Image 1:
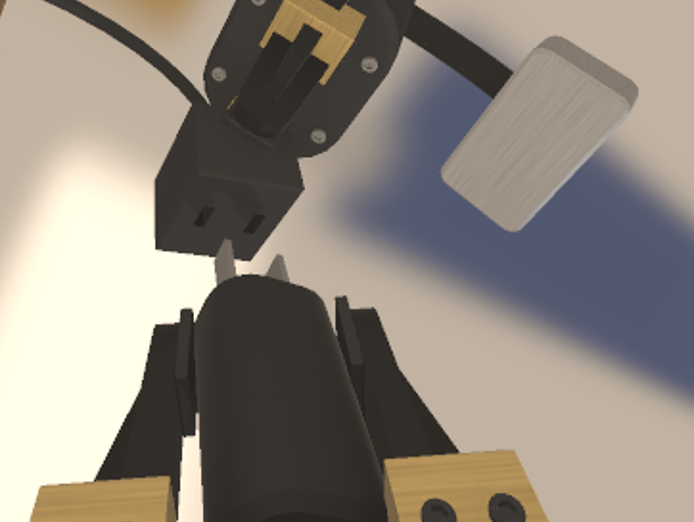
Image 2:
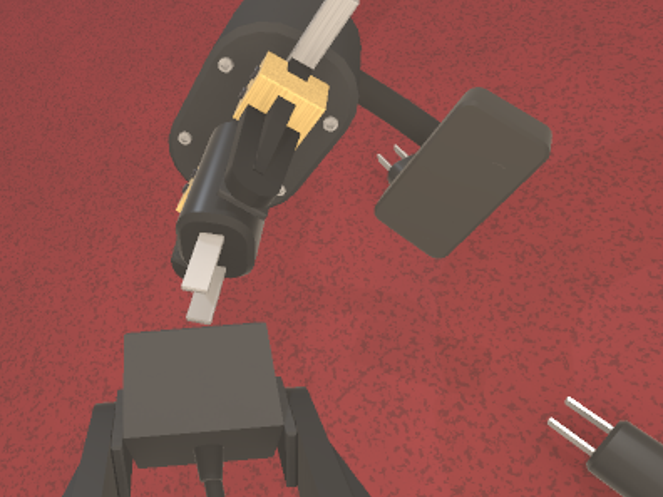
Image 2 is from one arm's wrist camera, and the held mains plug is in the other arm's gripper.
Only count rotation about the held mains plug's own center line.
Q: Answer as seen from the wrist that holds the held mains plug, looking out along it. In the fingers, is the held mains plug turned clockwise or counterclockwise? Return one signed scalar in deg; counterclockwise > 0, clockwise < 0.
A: -28.0
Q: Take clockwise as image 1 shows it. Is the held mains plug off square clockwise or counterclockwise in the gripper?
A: clockwise
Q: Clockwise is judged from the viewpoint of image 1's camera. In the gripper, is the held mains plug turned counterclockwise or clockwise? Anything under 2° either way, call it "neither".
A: clockwise
